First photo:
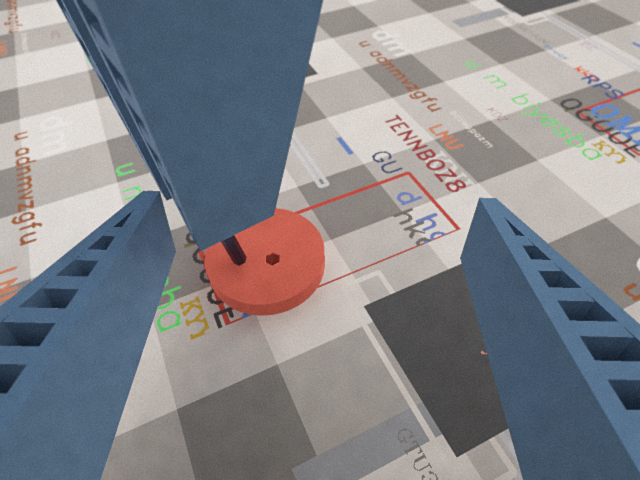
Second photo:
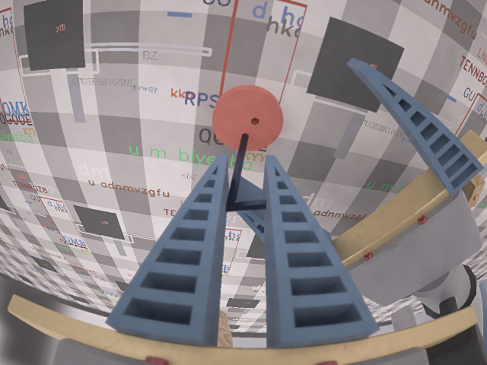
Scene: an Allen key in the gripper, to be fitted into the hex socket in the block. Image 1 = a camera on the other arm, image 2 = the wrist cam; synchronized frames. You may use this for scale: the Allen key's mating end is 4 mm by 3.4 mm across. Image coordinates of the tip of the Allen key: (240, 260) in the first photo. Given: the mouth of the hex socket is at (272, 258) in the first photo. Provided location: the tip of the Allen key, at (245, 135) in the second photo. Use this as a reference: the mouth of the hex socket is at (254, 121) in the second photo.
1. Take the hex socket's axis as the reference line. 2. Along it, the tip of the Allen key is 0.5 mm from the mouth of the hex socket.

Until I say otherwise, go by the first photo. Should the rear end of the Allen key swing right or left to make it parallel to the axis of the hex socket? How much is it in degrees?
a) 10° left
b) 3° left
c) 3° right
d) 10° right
d
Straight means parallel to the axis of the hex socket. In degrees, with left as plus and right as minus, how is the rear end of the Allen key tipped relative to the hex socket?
+10°
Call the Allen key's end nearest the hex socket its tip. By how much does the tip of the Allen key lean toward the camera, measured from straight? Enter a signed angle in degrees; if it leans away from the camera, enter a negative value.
5°
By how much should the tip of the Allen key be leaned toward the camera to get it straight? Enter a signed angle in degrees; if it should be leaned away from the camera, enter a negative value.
-5°
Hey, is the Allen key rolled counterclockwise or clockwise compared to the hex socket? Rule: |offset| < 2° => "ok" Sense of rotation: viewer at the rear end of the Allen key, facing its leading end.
Clockwise
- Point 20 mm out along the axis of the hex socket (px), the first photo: (264, 210)
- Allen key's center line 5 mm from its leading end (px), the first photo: (234, 249)
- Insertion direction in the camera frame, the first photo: [0.03, 0.61, 0.79]
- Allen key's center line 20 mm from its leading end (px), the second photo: (238, 165)
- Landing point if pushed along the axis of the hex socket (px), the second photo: (245, 135)
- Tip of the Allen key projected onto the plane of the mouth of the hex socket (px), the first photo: (240, 261)
